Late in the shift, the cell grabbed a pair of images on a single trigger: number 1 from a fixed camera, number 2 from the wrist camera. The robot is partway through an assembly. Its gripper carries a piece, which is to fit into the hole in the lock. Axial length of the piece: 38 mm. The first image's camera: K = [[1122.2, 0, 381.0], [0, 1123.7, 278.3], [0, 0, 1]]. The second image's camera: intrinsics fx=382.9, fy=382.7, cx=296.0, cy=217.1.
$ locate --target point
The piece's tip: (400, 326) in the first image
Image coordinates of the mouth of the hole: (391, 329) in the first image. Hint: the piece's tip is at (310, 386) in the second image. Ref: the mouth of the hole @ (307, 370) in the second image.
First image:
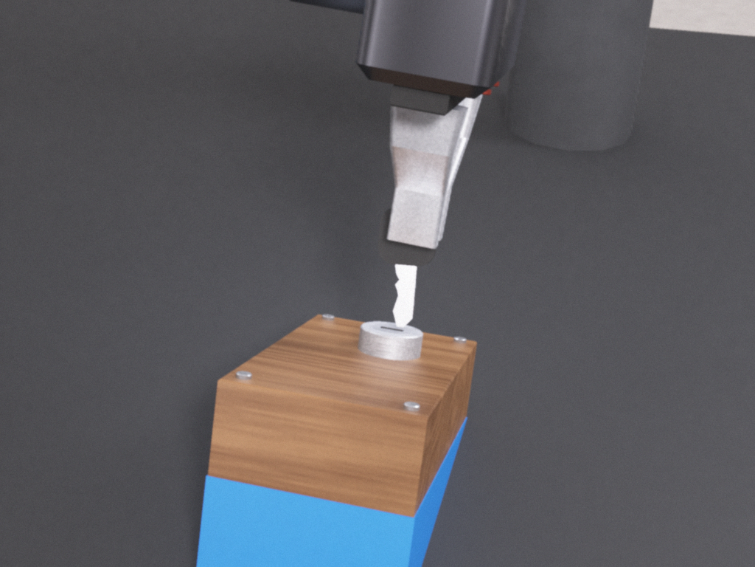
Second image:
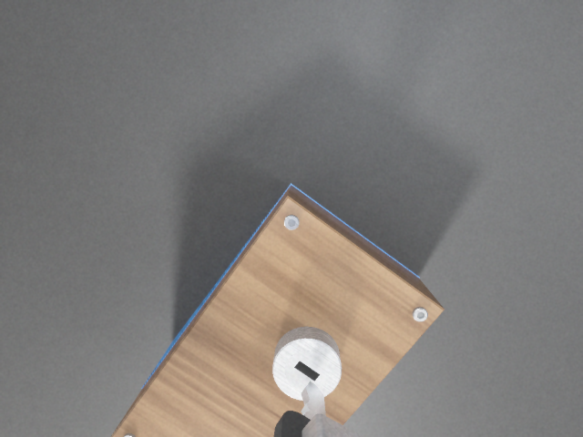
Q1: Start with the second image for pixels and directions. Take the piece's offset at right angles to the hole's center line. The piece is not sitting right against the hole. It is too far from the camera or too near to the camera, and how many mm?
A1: Too far from the camera, by 3.8 mm.
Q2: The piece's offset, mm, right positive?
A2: 1.0 mm
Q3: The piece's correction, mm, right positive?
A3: -1.0 mm
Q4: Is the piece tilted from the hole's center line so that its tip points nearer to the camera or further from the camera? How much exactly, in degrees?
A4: Further, 6.9 deg
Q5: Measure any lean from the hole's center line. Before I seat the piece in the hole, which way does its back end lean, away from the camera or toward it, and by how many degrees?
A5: Toward the camera, by 6.9 degrees.
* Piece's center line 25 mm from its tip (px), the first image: (406, 248)
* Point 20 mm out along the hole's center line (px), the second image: (307, 419)
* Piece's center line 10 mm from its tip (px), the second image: (311, 405)
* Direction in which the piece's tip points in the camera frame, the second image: [0.02, -0.08, 1.00]
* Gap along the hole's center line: 0.0019 m
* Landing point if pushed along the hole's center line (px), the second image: (310, 382)
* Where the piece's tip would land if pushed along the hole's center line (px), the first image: (399, 332)
